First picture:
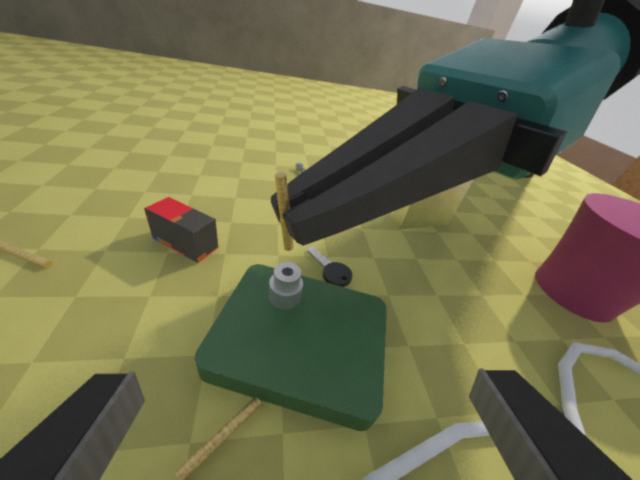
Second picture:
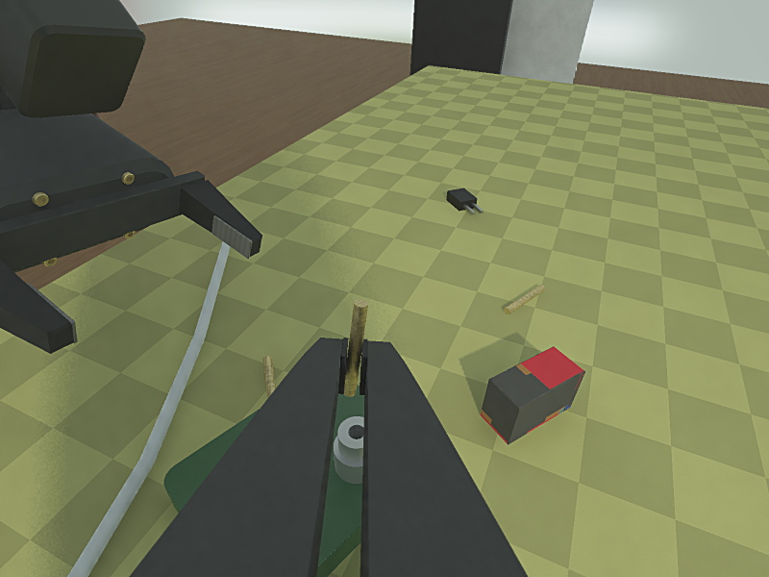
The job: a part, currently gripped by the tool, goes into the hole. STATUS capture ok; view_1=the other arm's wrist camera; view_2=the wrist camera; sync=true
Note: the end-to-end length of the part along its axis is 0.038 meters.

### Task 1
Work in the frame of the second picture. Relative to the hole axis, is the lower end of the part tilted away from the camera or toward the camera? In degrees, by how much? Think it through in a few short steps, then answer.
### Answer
If it were straight, the part would be seen about 40° from end-on
It's seen about 48° from end-on
Its top leans 48 - 40 = 8° away from the camera, so its lower end points toward the camera
Final answer: toward, 8°
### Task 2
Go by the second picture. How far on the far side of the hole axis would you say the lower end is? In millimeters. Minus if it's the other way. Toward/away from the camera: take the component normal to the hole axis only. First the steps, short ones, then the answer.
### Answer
The second picture: lower end at [349, 392], hole at [356, 431]
The first picture: lower end at [288, 248], hole at [287, 271]
Let g be the gap along the axis, d the offset away from the second picture's camera, and s the offset to the right in the second picture
s ≈ -2.4 mm
In the second picture it looks 13.8 mm out along the axis: 0.58 g + 0.81 d + 0.01 s = 13.8
In the first picture it looks 11.3 mm out along the axis: 0.69 g - 0.42 d + 0.59 s = 11.3
Solving: g = 20.1 mm, d = 2.7 mm
Final answer: 2.7
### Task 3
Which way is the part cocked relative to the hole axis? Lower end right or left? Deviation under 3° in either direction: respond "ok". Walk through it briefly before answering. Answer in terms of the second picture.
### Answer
Lower end at [349, 392]
30 mm back along its center line: [358, 323]
If it were straight, that would be at [347, 330]
The difference has a component of 11.0 px right
At about 3.08 px/mm, that's 11.0 / 3.08 = 3.6 mm
Its top leans asin(3.6 / 30) = 7° that way, so its lower end points left
Final answer: left
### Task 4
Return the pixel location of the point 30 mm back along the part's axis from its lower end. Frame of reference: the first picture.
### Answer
[282, 192]
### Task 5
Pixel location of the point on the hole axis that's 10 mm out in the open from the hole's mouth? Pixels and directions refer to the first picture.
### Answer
[289, 258]
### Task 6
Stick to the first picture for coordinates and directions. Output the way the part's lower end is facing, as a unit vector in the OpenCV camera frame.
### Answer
[0.02, 0.78, 0.62]
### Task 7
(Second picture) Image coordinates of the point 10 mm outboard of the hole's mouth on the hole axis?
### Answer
[356, 415]
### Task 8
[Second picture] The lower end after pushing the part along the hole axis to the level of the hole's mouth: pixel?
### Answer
[350, 426]
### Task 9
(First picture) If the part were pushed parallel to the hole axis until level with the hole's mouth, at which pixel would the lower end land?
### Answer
[285, 276]
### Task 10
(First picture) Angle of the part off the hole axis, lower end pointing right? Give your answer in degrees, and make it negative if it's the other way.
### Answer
10
